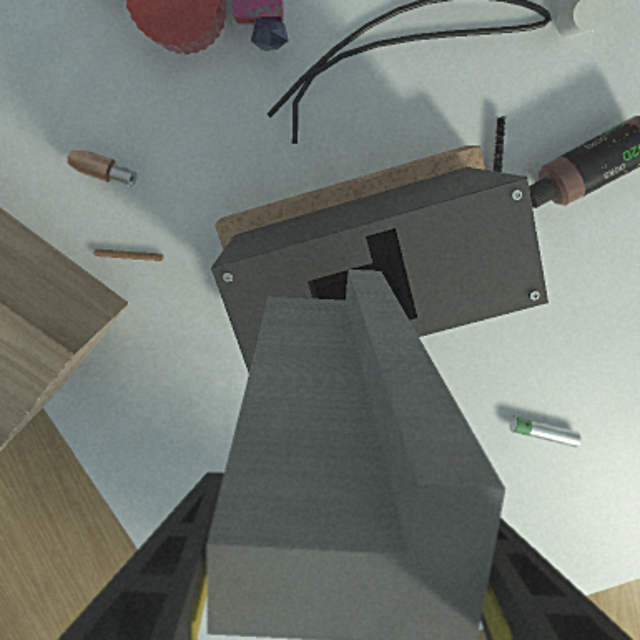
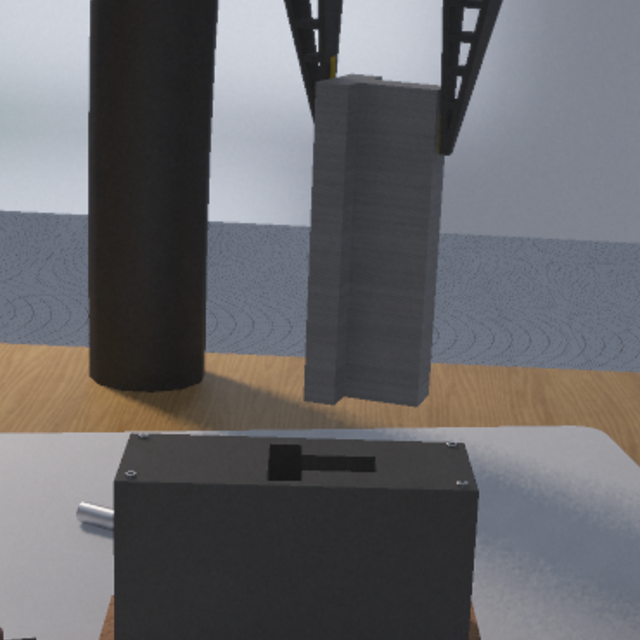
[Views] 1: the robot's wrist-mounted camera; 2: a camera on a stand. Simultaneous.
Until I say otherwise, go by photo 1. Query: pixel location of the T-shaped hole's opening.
(359, 287)

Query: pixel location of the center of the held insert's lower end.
(321, 320)

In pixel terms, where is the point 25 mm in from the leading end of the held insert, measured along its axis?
(323, 348)

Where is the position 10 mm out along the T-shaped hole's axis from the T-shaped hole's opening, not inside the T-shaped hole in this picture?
(362, 294)

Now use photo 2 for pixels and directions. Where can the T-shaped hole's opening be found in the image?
(322, 463)

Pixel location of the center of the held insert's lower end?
(371, 393)

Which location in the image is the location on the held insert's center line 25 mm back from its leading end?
(375, 327)

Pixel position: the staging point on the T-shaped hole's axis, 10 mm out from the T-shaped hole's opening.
(323, 437)

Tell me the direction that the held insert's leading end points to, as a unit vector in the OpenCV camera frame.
[-0.07, 0.95, 0.32]

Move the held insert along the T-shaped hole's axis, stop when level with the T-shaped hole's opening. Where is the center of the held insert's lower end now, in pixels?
(368, 465)

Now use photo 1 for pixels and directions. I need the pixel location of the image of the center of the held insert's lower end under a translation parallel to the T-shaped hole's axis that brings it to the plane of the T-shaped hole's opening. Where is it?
(319, 296)

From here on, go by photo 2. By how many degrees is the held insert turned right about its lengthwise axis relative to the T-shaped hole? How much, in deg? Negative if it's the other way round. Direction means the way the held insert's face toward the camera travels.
-19

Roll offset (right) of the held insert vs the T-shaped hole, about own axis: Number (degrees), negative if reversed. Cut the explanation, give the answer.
-19

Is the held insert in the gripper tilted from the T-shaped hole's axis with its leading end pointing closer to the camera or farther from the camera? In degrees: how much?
0°

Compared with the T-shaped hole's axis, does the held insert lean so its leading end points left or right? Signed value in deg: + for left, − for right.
0

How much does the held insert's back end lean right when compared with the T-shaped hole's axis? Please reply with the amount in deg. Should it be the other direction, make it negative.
0
